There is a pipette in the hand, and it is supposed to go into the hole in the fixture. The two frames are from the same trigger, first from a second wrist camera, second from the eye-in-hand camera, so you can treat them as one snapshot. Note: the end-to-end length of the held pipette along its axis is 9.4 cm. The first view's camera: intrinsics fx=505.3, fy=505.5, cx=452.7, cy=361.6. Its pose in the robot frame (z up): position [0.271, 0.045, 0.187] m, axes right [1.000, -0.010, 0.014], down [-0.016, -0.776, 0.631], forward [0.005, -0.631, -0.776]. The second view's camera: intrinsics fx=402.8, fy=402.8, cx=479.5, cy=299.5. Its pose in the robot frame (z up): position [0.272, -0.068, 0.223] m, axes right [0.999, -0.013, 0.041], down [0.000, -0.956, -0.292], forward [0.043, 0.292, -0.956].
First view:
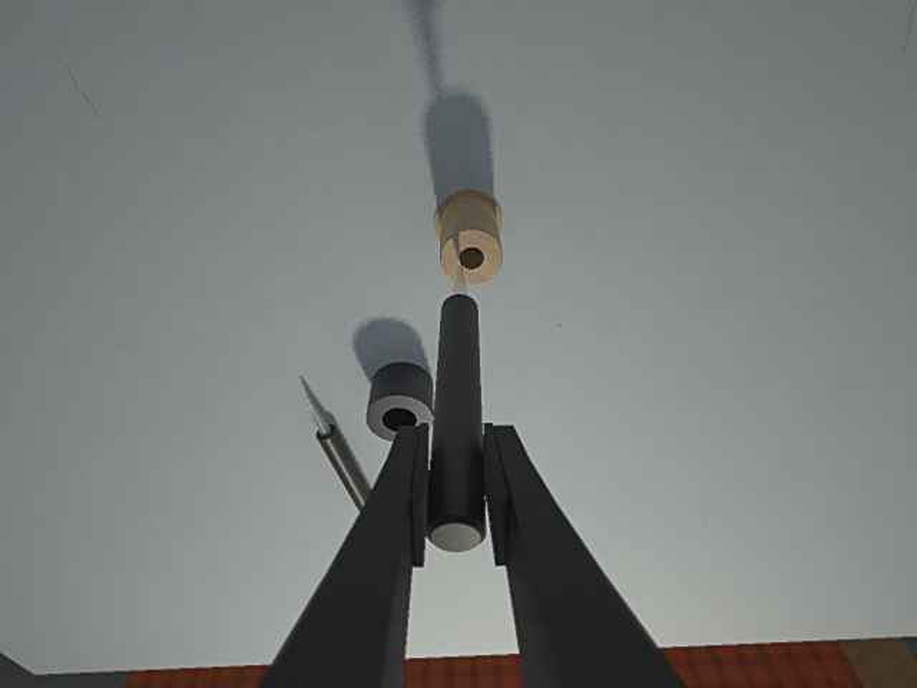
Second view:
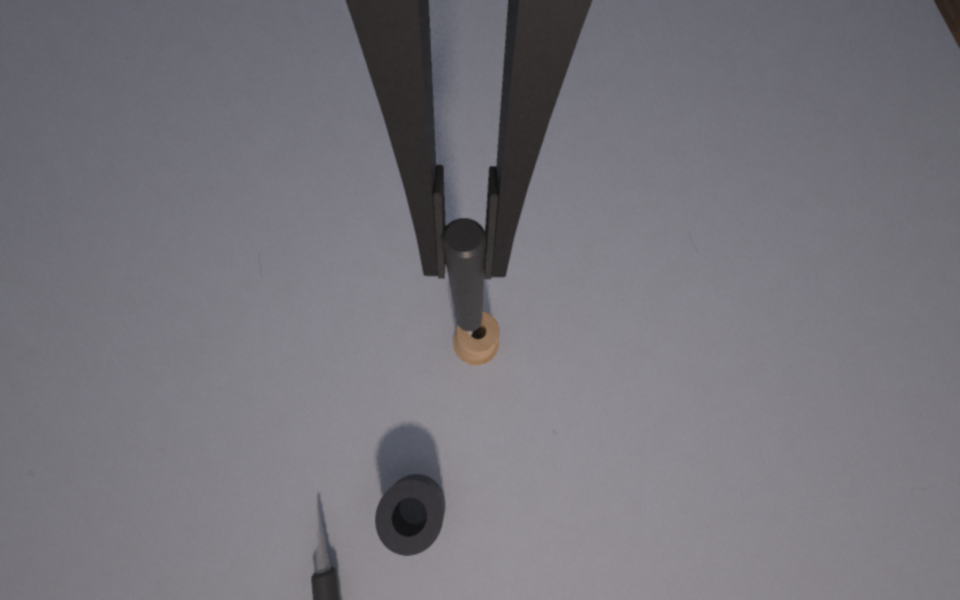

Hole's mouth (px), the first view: [471, 258]
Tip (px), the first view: [460, 266]
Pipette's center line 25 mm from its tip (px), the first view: [459, 309]
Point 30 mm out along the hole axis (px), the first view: [476, 312]
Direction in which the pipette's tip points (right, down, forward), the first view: [0.02, -0.61, 0.79]
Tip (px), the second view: [470, 334]
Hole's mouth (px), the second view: [478, 331]
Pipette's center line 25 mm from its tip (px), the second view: [469, 319]
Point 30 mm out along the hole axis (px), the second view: [480, 313]
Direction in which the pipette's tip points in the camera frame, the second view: [-0.01, 0.31, 0.95]
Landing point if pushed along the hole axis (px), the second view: [470, 335]
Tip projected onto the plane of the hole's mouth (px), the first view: [460, 263]
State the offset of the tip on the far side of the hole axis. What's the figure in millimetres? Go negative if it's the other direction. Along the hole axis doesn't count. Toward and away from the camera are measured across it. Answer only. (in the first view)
+2
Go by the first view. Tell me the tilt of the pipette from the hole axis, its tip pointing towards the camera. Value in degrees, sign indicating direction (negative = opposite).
-1
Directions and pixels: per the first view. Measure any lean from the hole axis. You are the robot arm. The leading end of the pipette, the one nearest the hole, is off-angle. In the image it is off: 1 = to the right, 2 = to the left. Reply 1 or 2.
1
